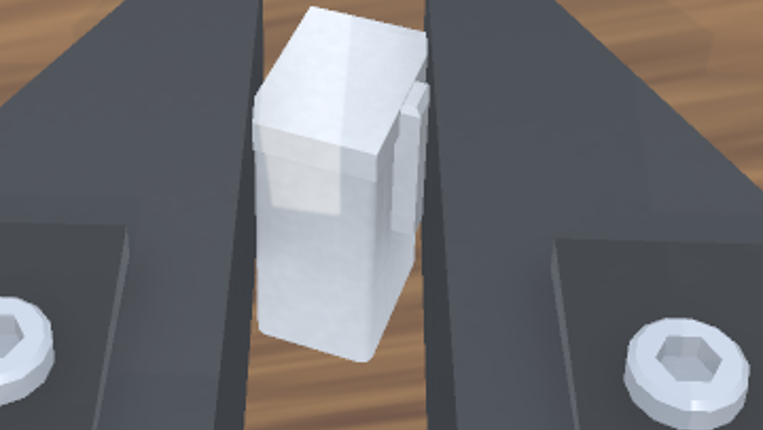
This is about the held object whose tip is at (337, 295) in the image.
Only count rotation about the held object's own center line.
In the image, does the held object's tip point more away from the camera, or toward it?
Away
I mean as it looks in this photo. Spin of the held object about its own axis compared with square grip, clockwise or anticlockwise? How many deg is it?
Clockwise, 19°
